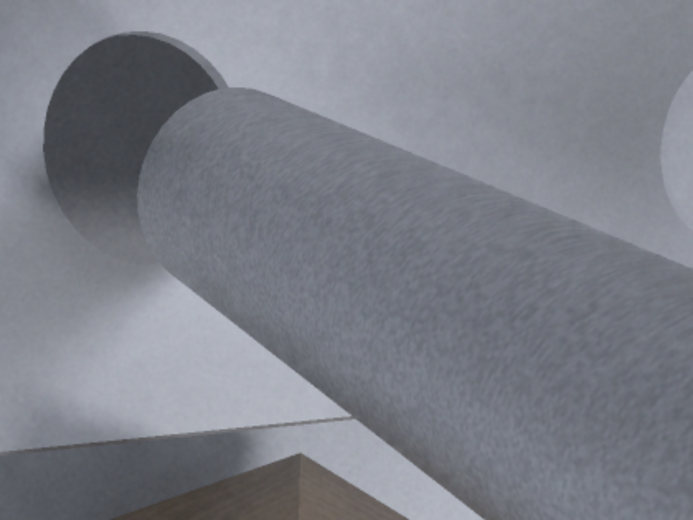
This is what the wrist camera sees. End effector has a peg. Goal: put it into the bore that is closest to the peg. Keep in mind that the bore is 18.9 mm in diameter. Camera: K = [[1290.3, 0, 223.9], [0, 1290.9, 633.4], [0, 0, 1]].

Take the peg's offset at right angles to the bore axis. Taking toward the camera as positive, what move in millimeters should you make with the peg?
1 mm

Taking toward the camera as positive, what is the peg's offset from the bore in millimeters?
-1 mm

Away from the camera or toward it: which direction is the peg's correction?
Toward the camera.

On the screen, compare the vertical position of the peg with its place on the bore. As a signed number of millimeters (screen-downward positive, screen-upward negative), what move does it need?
-4 mm

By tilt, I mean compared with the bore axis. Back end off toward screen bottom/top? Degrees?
Toward screen bottom, 15°
